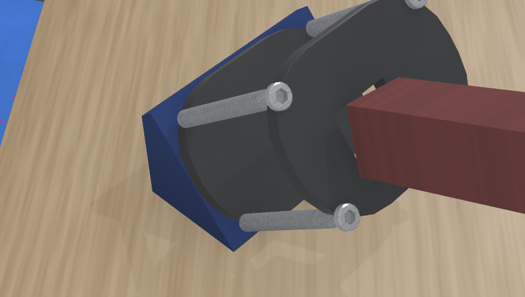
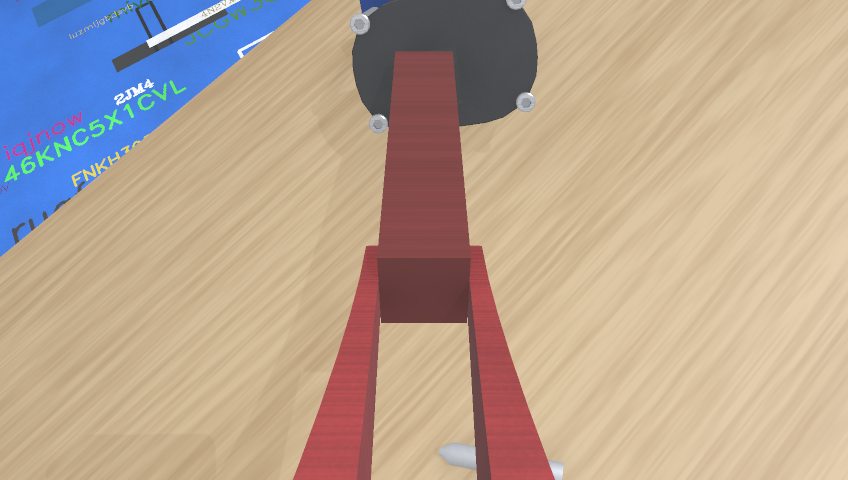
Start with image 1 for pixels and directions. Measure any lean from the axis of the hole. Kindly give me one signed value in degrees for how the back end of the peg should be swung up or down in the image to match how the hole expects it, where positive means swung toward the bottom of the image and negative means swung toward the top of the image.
-14°

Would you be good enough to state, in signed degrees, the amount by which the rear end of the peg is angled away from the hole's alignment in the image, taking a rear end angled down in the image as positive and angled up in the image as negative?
+14°

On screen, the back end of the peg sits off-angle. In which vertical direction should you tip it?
Up

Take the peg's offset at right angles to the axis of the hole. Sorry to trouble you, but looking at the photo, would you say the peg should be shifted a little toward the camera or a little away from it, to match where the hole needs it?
away

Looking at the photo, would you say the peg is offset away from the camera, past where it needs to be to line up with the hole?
No

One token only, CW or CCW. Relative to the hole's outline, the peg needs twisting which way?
CCW

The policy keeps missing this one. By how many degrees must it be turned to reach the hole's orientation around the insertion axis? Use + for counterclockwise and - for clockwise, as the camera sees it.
9°

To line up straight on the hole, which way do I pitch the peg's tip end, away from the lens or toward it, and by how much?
Away from the lens, 6°
